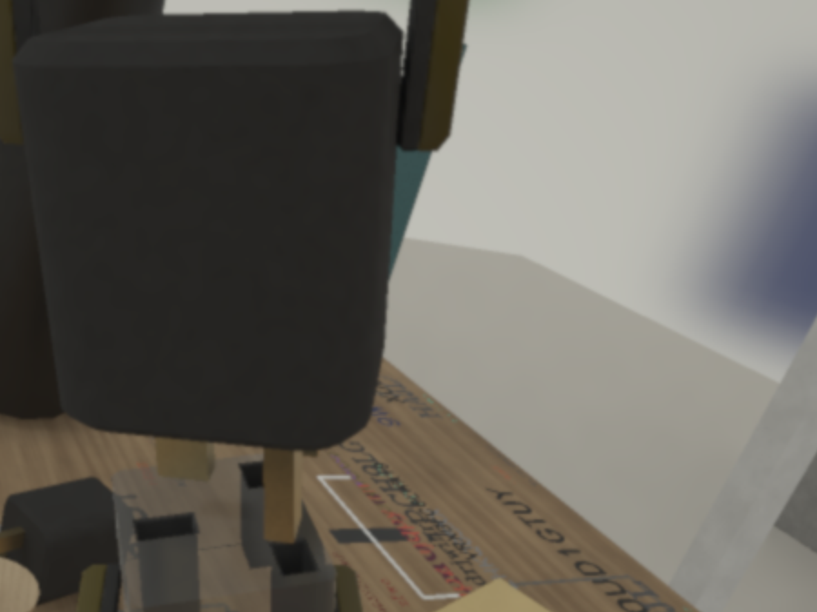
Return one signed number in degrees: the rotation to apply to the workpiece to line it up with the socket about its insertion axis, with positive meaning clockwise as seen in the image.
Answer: -25

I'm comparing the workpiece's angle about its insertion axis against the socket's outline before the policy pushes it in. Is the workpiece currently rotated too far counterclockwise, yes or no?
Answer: No.

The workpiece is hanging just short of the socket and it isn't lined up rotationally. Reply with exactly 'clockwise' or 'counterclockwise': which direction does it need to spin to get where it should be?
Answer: counterclockwise

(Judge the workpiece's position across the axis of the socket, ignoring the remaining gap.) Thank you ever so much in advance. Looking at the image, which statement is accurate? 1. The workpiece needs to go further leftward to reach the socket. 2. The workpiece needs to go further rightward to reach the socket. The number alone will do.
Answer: 1

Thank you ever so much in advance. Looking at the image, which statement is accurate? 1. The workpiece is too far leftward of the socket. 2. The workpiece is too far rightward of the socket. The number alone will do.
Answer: 2

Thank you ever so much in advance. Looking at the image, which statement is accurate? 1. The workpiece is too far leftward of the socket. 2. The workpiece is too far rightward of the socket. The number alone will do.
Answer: 2

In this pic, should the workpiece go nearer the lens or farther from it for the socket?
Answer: Nearer
